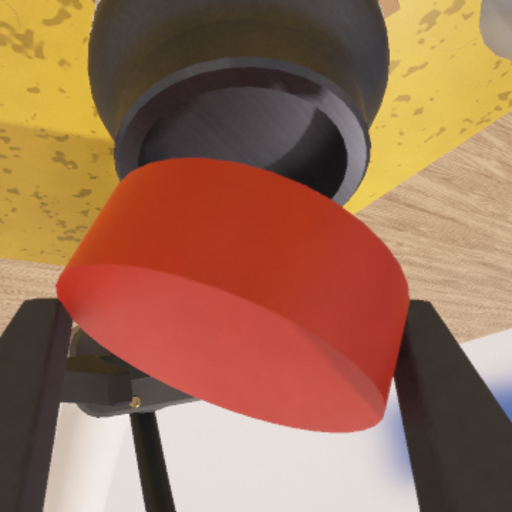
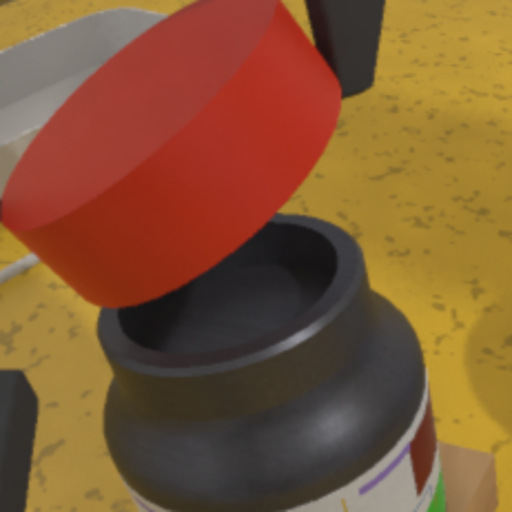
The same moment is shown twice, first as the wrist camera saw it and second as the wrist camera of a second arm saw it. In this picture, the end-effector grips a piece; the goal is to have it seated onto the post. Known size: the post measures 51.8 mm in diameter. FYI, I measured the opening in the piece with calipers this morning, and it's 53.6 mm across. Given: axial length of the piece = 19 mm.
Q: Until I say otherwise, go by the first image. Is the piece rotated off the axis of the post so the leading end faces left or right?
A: right
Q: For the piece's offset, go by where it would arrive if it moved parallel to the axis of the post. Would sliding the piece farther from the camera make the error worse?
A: Yes
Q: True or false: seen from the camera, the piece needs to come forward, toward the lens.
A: True
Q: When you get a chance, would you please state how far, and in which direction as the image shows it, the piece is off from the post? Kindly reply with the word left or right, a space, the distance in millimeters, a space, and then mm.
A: right 0.8 mm
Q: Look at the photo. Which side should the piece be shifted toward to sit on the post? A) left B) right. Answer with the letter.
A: A
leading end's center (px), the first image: (251, 274)
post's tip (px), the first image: (242, 176)
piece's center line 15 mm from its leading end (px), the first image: (222, 344)
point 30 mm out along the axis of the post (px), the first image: (248, 307)
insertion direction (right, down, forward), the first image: [-0.03, -0.89, 0.46]
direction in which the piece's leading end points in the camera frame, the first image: [0.34, -0.83, 0.43]
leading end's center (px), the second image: (198, 175)
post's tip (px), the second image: (225, 280)
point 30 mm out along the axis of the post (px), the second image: (178, 133)
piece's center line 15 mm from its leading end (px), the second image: (143, 112)
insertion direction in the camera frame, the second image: [0.19, 0.76, 0.62]
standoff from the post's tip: 22.3 mm
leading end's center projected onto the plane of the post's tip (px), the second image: (232, 283)
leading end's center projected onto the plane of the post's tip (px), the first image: (247, 182)
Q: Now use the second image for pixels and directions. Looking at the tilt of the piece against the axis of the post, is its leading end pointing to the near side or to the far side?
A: far side
